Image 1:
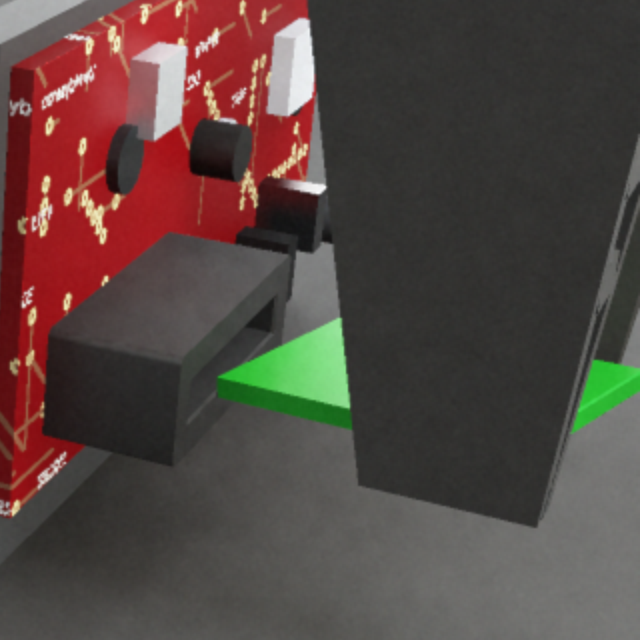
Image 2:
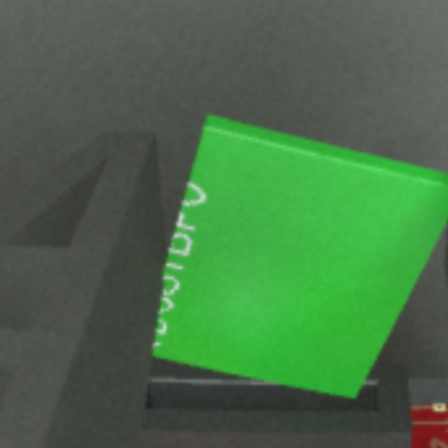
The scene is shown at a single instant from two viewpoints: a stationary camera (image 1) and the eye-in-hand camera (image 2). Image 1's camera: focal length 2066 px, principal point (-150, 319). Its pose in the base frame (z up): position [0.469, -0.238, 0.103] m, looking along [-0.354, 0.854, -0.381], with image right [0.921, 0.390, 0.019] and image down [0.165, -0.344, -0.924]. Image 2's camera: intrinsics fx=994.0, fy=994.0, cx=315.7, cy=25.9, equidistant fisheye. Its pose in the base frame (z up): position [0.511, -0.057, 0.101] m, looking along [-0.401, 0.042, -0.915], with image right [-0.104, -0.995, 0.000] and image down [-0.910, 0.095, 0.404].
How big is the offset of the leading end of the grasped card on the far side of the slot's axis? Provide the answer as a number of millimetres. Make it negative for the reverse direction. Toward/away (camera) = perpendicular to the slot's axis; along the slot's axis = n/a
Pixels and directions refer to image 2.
-1
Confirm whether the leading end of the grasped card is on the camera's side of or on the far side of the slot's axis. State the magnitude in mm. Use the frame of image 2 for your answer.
Camera's side, 1 mm
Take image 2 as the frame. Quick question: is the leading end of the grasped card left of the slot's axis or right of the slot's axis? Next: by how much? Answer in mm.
Left, 1 mm
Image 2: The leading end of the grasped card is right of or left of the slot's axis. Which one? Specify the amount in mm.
Left, 1 mm
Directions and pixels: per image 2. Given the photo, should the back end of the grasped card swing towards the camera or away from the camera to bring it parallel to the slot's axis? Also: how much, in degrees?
Away, 8°
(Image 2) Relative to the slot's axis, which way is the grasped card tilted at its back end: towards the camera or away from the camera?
Towards
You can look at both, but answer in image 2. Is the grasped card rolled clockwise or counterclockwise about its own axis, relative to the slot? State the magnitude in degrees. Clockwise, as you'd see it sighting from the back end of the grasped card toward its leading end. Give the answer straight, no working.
0°
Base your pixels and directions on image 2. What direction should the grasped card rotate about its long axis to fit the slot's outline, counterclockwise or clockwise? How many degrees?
0°
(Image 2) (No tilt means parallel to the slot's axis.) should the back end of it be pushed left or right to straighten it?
left
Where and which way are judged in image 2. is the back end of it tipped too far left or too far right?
right
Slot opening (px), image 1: (234, 355)
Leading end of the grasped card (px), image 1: (286, 352)
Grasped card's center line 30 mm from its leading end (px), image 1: (562, 413)
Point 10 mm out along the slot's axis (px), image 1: (330, 376)
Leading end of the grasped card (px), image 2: (249, 371)
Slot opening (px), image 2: (260, 395)
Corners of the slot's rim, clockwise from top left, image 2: (148, 379), (376, 382), (377, 409), (143, 405)
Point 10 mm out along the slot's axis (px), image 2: (257, 330)
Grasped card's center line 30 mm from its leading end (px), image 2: (330, 169)
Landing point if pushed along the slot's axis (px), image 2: (251, 402)
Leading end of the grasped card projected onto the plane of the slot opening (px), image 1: (239, 342)
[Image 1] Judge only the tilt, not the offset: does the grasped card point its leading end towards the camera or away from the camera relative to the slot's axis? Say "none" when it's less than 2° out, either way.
Away
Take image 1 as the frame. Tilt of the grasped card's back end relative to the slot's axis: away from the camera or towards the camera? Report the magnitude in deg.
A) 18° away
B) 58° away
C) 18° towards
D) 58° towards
C
